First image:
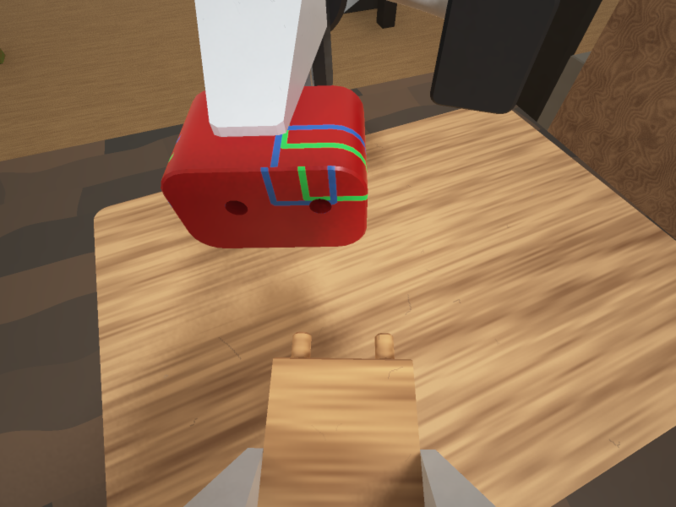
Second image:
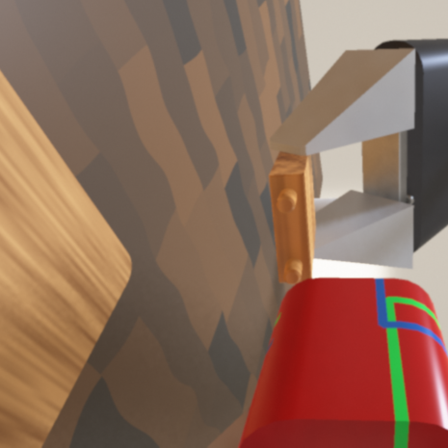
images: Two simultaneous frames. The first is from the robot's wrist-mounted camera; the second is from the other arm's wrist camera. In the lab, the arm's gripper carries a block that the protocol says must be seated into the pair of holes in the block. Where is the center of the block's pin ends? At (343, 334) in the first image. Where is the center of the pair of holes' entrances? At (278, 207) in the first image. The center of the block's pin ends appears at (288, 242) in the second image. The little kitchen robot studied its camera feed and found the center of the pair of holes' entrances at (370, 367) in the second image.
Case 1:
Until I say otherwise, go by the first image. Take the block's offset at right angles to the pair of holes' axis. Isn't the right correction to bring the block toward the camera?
Yes
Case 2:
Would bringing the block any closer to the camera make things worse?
No
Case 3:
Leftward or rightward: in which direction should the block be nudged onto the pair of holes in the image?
Leftward
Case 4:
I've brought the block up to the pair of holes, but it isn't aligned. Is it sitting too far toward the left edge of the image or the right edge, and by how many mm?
The right edge, 17.8 mm
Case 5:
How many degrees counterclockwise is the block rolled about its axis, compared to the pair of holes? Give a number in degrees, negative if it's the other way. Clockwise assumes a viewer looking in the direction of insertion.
-2.2
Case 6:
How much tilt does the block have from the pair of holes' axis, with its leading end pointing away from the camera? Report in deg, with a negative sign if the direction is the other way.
-4.4
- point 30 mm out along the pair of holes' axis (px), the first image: (262, 323)
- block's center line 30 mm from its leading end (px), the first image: (341, 474)
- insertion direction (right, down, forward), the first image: [0.00, -0.84, 0.55]
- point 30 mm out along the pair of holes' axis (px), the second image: (367, 283)
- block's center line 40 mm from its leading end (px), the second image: (299, 189)
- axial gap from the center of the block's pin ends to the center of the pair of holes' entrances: 24.6 mm
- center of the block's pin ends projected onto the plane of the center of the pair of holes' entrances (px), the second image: (267, 303)
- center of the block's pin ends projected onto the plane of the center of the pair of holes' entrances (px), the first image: (343, 252)
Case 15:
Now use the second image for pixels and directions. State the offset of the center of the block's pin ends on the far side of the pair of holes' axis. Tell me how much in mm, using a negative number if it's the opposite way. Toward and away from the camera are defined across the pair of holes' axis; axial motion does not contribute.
-12.4
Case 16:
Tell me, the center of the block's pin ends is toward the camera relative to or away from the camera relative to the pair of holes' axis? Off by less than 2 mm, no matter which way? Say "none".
toward
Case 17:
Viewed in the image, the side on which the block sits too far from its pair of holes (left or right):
Left
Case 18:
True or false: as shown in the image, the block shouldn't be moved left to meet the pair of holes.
True
